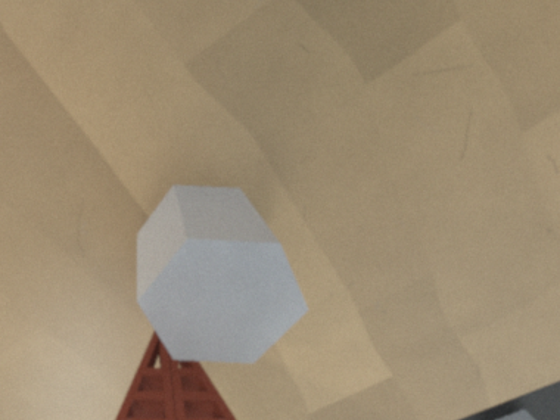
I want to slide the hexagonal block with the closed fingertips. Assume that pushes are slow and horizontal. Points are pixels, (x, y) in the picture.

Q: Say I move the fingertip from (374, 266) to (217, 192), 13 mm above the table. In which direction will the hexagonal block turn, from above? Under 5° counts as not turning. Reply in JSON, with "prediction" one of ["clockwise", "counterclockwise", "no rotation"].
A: {"prediction": "counterclockwise"}
